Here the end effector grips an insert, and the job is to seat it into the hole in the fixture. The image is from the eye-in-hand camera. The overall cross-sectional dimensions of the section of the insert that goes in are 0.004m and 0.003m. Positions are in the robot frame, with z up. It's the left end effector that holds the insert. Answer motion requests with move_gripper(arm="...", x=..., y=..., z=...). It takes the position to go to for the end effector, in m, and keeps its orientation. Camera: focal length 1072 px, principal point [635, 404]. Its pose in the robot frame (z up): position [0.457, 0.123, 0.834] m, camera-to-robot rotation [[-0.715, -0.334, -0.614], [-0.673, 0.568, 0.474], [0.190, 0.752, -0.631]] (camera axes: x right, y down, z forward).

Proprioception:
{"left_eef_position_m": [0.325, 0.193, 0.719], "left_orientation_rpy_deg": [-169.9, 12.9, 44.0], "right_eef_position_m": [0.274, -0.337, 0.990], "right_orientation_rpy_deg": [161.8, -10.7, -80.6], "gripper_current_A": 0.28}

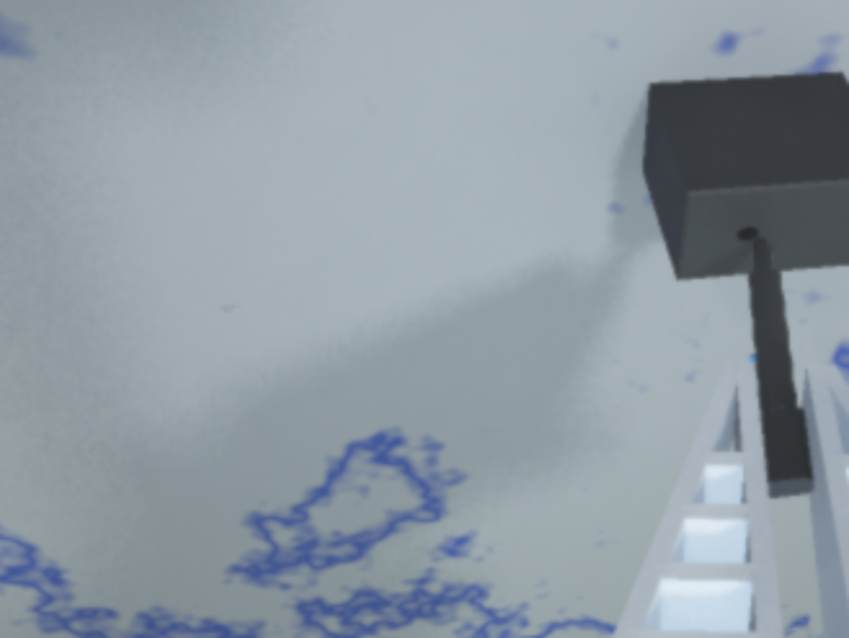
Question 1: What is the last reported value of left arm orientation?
[-169.9, 12.9, 44.0]
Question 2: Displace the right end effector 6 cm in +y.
move_gripper(arm="right", x=0.274, y=-0.277, z=0.990)
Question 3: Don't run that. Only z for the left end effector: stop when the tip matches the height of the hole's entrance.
move_gripper(arm="left", x=0.325, y=0.193, z=0.718)
